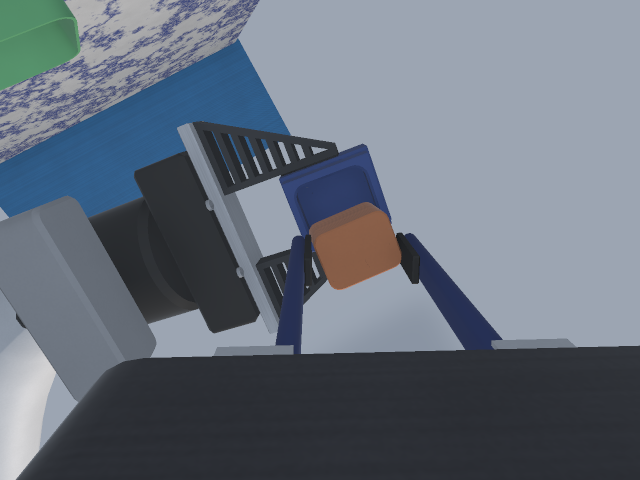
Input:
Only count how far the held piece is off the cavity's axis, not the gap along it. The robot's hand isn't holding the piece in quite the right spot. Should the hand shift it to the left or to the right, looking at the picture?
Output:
It should shift it to the left.

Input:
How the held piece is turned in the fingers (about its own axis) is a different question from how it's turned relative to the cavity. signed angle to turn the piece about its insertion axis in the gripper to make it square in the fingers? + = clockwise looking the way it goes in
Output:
+21°

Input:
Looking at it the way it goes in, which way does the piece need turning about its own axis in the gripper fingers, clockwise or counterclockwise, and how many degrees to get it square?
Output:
21° clockwise

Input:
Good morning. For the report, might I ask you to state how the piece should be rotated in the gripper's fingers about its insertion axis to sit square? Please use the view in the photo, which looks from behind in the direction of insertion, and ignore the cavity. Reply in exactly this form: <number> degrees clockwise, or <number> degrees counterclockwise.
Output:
21 degrees clockwise

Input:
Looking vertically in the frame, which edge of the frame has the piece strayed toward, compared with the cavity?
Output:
The bottom edge

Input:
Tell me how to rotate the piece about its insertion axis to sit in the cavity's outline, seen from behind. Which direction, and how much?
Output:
Clockwise, 2 degrees

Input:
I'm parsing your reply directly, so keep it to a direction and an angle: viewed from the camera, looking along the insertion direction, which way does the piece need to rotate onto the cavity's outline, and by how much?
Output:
clockwise 2°

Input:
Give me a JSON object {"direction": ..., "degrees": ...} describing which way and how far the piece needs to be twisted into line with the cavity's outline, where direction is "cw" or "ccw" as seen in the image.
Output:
{"direction": "cw", "degrees": 2}

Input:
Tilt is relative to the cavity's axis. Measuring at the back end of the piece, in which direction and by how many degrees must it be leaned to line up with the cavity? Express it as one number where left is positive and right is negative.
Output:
+6°

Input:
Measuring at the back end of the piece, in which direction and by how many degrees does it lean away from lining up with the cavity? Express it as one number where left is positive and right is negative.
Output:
-6°

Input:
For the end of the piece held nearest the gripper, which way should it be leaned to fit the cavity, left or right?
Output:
left
